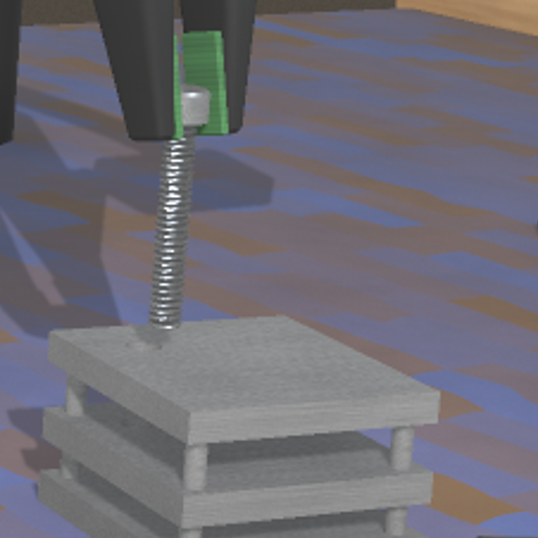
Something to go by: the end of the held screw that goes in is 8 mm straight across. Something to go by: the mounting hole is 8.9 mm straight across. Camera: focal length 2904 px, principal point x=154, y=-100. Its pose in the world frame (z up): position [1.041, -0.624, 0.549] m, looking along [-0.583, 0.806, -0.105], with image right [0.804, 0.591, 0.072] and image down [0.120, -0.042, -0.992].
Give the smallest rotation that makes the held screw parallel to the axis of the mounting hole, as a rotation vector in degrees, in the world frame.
[0, -1, 0]
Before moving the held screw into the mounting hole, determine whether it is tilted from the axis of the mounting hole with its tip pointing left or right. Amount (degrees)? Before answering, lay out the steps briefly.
Tip at x=164, y=325
50 mm back along its center line: x=181, y=113
If it were straight, that would be at x=180, y=112
The difference has a component of 1.7 px right
At about 4.36 px/mm, that's 1.7 / 4.36 = 0.4 mm
Its rear end leans asin(0.4 / 50) = 0° that way
Answer: 0°
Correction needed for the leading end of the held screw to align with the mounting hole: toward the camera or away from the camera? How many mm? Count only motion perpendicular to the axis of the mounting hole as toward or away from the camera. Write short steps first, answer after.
Tip at x=164, y=325, mounting hole at x=143, y=346
Gap along the axis ≈ 6.7 mm
Pushed straight in, it lands at x=162, y=353
Its miss has a component of 5.8 px toward the camera
Scale that way ≈ 1.11 px/mm
Offset = 5.8 / 1.11 = 5.2 mm
Answer: 5.2 mm away
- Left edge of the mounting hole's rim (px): x=124, y=344
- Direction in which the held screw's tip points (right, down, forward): [-0.08, 0.99, 0.12]
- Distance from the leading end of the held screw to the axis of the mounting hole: 6.9 mm
